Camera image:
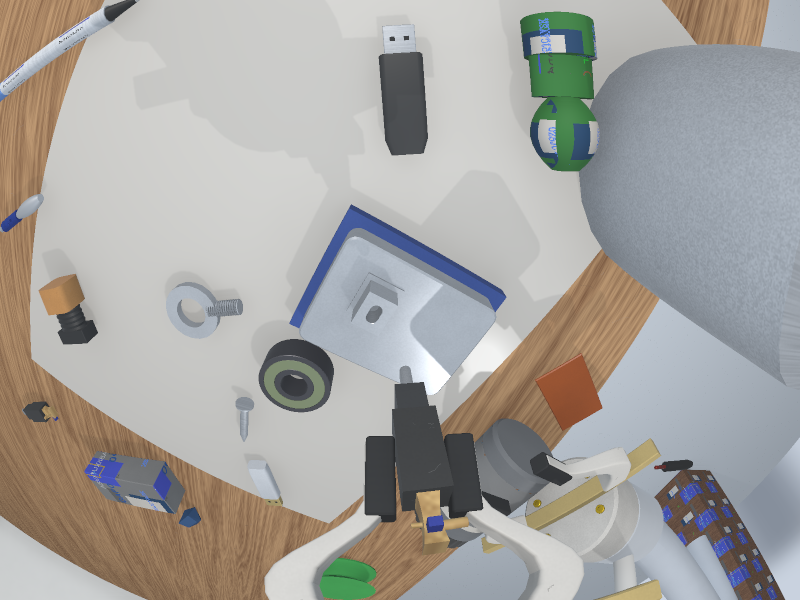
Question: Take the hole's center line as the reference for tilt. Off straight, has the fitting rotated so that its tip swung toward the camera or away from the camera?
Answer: Toward the camera
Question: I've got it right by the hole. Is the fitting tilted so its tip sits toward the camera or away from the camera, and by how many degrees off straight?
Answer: Tip toward the camera, 8°
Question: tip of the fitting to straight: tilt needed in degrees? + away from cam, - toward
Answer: +8°
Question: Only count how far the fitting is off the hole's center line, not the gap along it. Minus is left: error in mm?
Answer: 10.6 mm
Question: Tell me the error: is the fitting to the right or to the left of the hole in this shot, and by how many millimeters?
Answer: To the right, 10.6 millimeters
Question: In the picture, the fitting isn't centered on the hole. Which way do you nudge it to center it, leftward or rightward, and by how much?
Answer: Leftward, 10.6 mm
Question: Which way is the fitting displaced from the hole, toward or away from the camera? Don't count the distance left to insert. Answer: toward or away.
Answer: away
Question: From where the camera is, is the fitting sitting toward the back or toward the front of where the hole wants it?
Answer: back
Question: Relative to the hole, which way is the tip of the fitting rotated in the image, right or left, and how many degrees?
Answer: Left, 5 degrees
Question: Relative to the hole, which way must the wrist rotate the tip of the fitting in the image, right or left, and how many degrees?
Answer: Right, 5 degrees
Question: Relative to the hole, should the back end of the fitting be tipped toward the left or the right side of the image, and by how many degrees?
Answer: Toward the left side, 5 degrees
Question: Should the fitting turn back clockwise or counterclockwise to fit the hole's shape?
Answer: clockwise
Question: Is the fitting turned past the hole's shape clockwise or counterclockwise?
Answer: counterclockwise
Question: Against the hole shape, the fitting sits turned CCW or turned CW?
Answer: CCW
